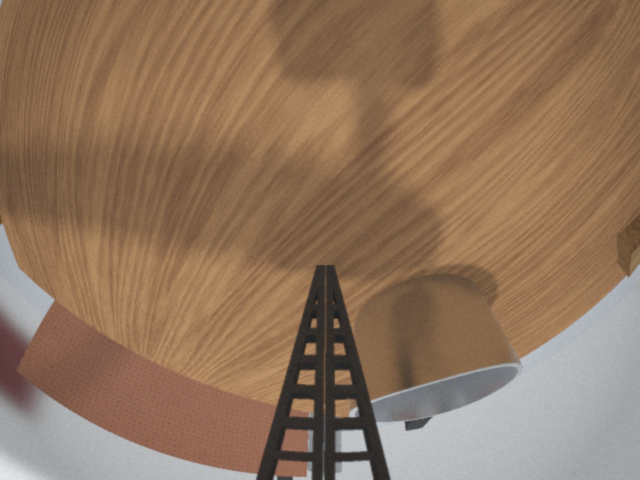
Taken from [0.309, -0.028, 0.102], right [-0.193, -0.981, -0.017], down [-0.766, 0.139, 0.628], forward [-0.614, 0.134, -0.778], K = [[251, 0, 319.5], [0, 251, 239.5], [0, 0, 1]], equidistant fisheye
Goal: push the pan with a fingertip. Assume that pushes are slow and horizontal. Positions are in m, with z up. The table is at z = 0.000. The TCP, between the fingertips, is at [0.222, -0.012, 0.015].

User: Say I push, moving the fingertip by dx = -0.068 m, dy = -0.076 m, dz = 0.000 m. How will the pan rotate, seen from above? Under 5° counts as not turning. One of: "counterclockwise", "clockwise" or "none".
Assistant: clockwise

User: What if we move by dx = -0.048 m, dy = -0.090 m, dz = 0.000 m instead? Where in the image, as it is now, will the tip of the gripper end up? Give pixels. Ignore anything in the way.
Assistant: [473, 298]

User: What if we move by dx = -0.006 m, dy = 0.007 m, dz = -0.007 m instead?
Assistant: [315, 267]

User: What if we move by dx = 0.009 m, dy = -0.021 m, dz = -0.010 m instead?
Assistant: [364, 235]

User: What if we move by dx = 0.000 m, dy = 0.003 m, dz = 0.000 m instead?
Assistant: [318, 269]
